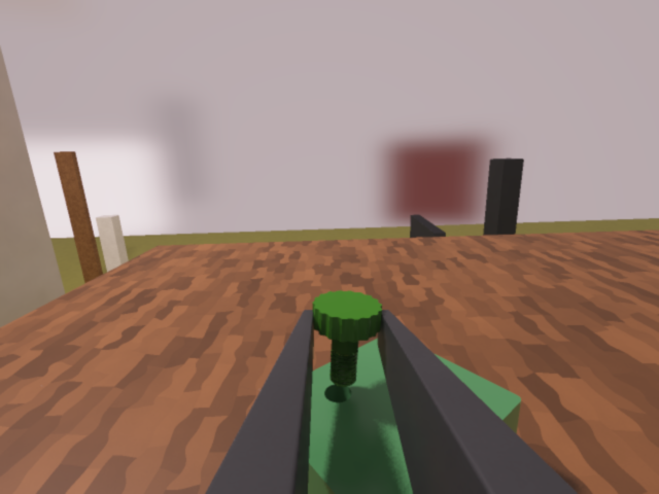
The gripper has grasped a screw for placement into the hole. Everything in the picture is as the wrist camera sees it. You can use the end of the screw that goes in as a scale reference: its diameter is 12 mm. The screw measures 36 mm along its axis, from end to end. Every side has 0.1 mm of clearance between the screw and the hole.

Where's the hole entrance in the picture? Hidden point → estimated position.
x=337, y=392

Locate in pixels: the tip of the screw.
x=342, y=378

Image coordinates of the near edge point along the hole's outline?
x=338, y=402

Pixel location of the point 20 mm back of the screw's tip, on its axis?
x=345, y=337

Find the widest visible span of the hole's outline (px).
27

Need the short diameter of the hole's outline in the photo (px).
19

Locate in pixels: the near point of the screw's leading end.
x=343, y=387

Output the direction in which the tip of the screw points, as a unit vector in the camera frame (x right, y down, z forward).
[-0.04, 0.97, 0.25]

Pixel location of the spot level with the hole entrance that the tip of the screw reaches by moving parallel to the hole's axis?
x=343, y=392

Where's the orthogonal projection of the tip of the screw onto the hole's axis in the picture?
x=337, y=378

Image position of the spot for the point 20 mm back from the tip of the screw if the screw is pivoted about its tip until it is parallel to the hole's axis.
x=341, y=338

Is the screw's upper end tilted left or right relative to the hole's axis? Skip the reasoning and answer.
Right
